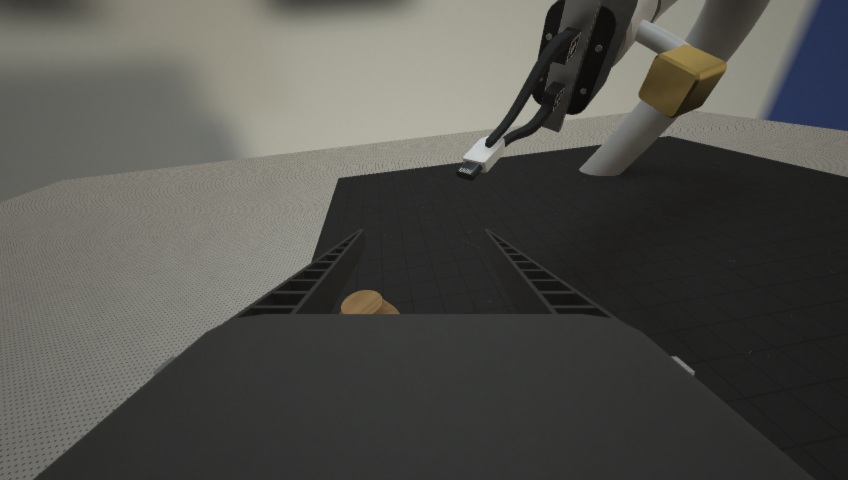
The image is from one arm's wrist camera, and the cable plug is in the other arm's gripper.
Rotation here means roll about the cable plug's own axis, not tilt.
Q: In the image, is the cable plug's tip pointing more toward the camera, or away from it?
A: toward

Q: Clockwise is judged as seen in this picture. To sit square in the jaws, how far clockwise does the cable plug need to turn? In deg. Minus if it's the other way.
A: 15
